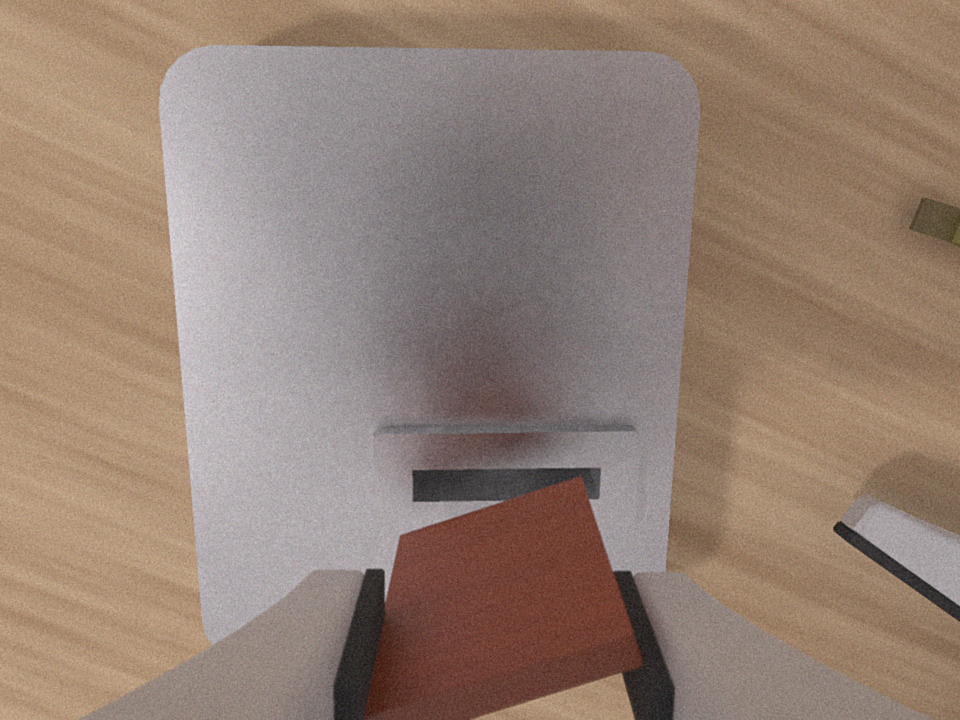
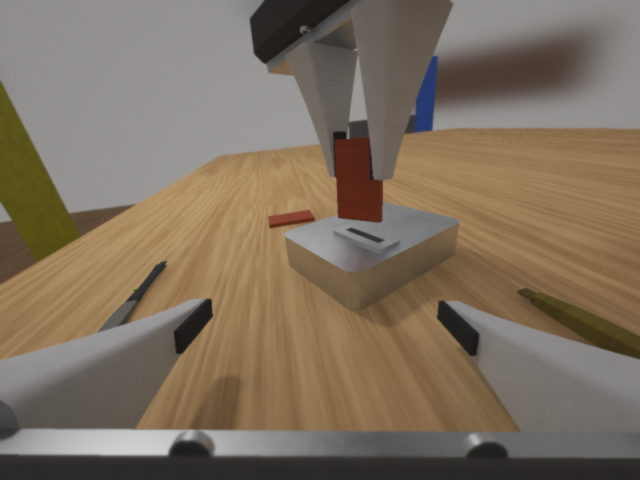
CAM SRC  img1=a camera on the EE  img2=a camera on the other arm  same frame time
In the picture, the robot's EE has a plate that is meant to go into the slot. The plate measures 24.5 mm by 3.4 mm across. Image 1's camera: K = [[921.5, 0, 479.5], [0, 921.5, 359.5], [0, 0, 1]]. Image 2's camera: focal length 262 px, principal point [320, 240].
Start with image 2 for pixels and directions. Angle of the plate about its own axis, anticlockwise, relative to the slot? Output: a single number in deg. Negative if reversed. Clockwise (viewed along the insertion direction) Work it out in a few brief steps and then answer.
Across its tip, its midline runs from [339, 217] to [381, 222]
Matched to the slot, that would run from [344, 216] to [376, 224]
So it's rolled about 19° anticlockwise
Answer: 19
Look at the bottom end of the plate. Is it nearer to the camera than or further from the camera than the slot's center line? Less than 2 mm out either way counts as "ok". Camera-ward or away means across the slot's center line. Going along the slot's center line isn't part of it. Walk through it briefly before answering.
Image 2: tip at [359, 219], slot at [364, 234]
Image 1: tip at [494, 517], slot at [506, 484]
Let g be the gap along the axis, d the offset away from image 2's camera, and s the offset to the right in image 2
s ≈ -2.2 mm
In image 2 it looks 7.9 mm out along the axis: 0.92 g + 0.4 d = 7.9
In image 1 it looks 3.7 mm out along the axis: 0.42 g - 0.74 d - 0.52 s = 3.7
Solving: g = 8.1 mm, d = 1.1 mm
Answer: ok
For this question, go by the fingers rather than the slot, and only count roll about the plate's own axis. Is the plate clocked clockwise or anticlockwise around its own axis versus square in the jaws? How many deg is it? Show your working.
Across its tip, its midline runs from [339, 217] to [381, 222]
Square in the fingers, that would run from [344, 216] to [376, 224]
So it's rolled about 19° anticlockwise
Answer: anticlockwise, 19°
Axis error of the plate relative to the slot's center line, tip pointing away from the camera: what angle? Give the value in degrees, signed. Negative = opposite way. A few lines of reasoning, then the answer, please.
If it were straight, the plate would be seen about 70° from end-on
It's seen about 75° from end-on
Its back end leans 75 - 70 = 5° further from the camera, so its tip points nearer to the camera
Answer: -5
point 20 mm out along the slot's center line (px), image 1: [522, 555]
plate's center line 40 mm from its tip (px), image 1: [501, 689]
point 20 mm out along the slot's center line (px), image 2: [362, 198]
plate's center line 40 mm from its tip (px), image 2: [358, 139]
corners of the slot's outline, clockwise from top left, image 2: [345, 229], [351, 227], [385, 240], [378, 243]
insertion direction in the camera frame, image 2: [0.10, 0.91, 0.41]
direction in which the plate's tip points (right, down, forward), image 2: [0.06, 0.95, 0.32]
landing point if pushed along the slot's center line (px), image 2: [359, 233]
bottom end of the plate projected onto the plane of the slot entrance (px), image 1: [489, 490]
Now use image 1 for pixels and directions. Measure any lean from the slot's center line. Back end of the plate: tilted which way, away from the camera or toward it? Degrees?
Toward the camera, 5°
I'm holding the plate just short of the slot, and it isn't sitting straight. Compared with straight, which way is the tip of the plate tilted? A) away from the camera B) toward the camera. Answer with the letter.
A
